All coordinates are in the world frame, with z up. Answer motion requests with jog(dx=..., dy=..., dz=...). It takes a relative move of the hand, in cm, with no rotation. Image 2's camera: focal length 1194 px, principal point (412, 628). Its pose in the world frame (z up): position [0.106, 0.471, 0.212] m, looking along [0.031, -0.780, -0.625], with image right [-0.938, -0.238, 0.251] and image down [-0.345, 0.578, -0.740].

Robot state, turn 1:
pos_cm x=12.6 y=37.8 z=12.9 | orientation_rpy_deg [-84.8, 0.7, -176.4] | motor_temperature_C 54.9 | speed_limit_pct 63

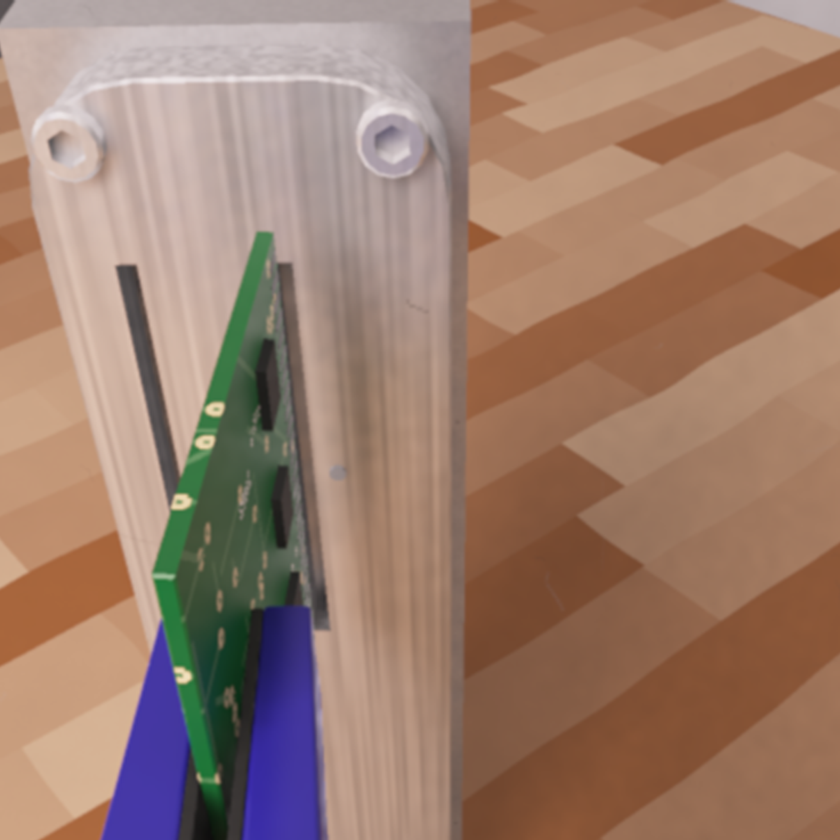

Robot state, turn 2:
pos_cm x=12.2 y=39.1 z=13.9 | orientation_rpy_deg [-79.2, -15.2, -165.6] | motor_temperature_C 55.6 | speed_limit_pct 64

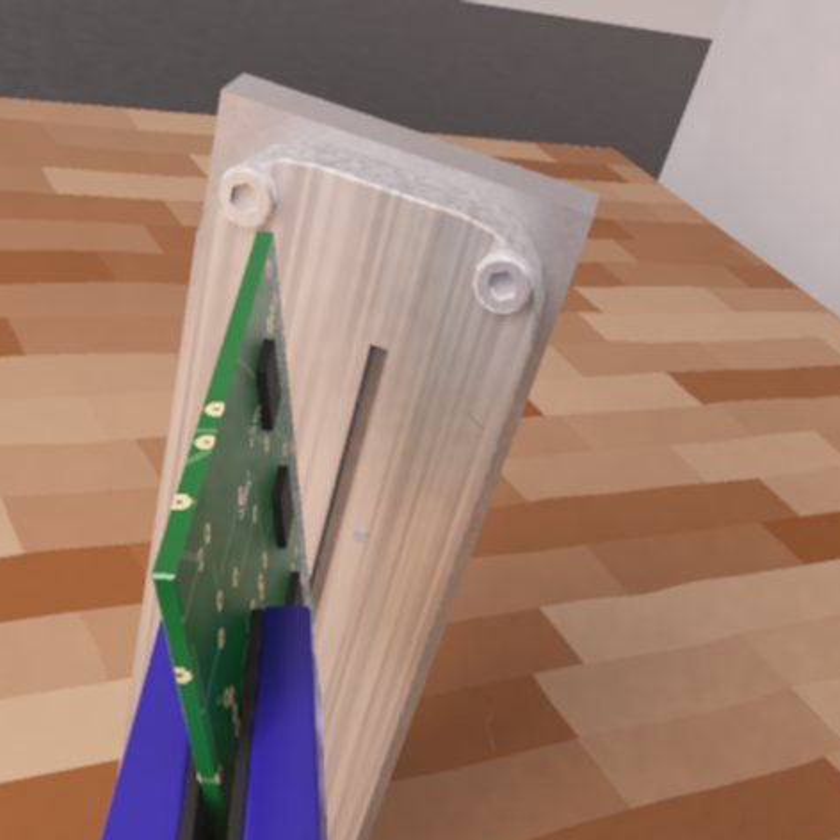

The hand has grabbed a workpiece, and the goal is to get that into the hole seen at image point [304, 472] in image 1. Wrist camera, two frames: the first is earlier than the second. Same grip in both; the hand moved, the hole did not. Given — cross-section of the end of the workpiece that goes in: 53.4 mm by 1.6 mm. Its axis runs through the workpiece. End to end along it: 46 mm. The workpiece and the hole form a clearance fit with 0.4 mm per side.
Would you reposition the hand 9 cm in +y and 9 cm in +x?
jog(dx=9.0, dy=9.0, dz=0.0)
